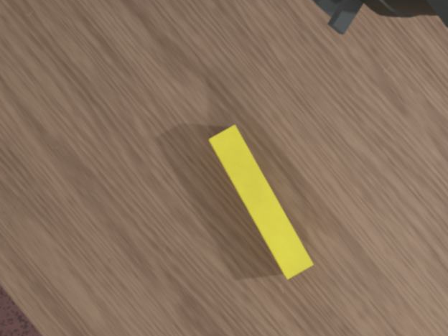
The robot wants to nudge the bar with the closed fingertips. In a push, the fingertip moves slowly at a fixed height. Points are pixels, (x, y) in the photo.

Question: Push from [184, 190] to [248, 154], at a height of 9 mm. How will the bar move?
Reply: It slides, and turns clockwise by about 35° (seen from above).

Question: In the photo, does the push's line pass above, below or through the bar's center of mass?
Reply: Above it
